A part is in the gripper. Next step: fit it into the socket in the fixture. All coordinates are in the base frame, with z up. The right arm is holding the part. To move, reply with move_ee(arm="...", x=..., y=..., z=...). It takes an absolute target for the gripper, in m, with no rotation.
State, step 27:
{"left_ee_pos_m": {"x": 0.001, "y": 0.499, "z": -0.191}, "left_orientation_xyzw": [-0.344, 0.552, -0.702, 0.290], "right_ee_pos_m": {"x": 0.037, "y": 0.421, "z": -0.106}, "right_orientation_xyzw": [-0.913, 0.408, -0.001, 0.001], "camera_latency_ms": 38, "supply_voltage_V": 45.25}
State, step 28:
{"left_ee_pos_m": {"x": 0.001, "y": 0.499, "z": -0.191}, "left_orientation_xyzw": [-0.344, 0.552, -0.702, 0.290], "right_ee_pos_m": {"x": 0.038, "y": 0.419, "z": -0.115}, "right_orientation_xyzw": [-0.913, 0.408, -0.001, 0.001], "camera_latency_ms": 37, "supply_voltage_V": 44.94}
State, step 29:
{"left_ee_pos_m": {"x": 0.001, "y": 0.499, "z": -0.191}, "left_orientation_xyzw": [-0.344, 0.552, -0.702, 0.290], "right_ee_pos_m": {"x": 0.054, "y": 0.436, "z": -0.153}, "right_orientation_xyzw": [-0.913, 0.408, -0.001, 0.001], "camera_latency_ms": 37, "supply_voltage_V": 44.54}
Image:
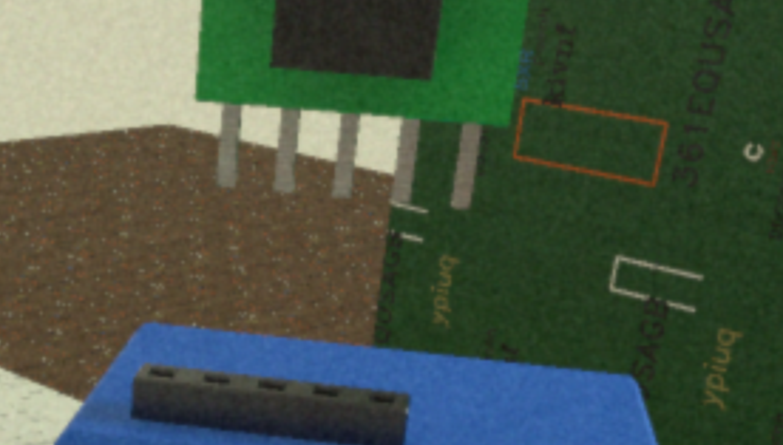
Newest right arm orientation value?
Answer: [-0.913, 0.408, -0.001, 0.001]

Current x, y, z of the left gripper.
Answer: {"x": 0.001, "y": 0.499, "z": -0.191}

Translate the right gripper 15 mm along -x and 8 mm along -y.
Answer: move_ee(arm="right", x=0.039, y=0.428, z=-0.153)
